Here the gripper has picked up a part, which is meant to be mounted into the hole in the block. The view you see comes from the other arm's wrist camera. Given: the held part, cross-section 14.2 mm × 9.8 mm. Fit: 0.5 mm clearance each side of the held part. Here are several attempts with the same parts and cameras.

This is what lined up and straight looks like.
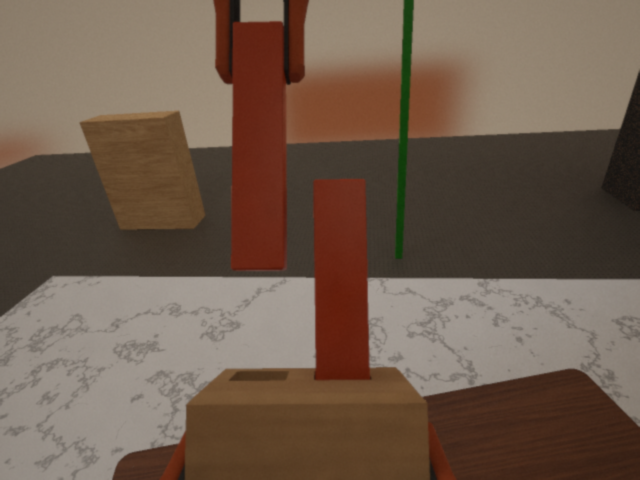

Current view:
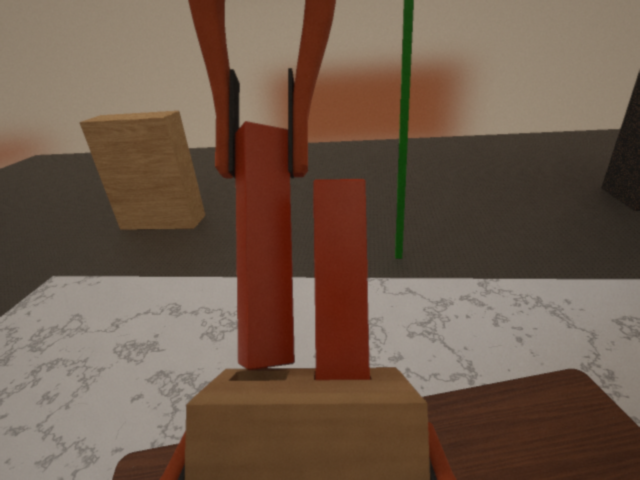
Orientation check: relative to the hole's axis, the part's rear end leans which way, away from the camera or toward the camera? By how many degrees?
away, 1°

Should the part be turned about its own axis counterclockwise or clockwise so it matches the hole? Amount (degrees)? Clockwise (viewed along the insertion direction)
clockwise, 30°

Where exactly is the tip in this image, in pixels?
[266, 364]

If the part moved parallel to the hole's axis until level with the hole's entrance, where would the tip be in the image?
[266, 370]

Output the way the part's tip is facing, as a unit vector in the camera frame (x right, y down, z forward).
[0.03, 0.99, -0.10]

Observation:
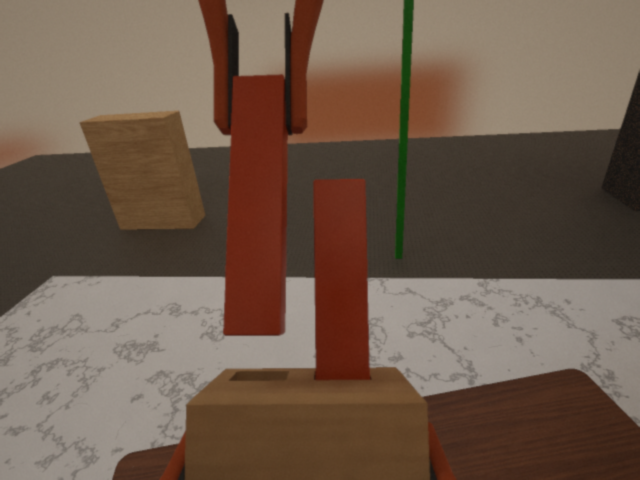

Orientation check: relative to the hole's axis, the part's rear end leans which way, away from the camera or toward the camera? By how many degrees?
away, 5°

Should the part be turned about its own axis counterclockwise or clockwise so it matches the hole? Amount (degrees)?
counterclockwise, 2°

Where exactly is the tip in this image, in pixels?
[255, 335]

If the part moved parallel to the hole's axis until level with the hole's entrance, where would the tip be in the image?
[255, 383]

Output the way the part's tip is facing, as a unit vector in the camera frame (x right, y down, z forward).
[0.00, 0.99, -0.17]

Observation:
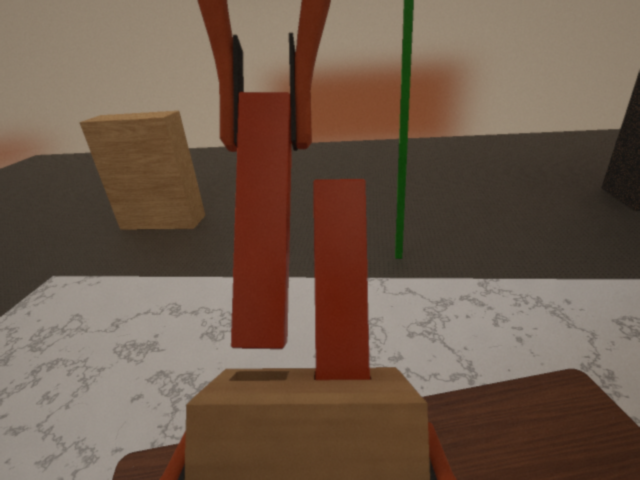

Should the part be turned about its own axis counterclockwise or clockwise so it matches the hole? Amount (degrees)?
0°

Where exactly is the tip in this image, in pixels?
[260, 346]

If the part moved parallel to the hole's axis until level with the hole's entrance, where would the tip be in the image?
[260, 375]

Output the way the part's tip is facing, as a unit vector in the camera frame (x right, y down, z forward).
[-0.01, 1.00, -0.08]

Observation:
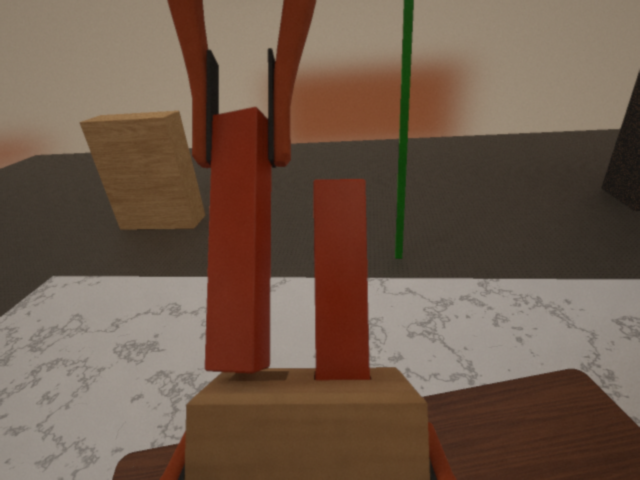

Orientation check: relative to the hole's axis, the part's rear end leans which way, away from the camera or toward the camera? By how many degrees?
away, 4°

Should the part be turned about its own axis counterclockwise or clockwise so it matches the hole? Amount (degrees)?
counterclockwise, 18°

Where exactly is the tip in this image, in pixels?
[238, 369]

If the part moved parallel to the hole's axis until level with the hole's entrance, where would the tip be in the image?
[237, 380]

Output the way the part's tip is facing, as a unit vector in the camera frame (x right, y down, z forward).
[0.01, 0.99, -0.16]

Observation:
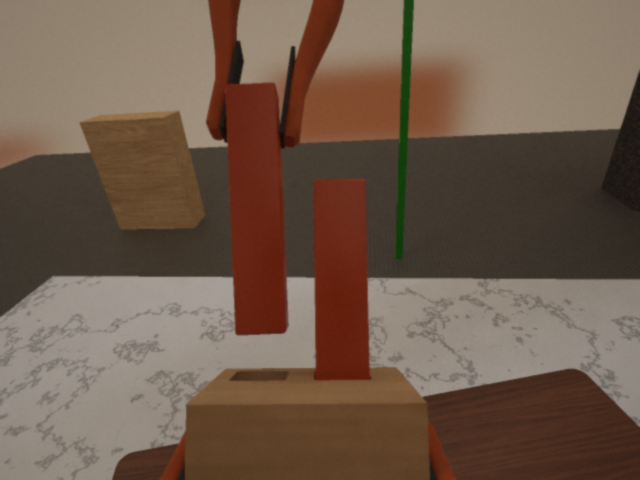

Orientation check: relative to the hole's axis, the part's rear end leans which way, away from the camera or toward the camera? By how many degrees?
toward, 3°

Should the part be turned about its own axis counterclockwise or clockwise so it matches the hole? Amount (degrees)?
clockwise, 1°

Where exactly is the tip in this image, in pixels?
[263, 331]

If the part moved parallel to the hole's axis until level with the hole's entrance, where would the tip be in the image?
[263, 371]

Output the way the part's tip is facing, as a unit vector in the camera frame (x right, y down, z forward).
[0.05, 1.00, -0.02]
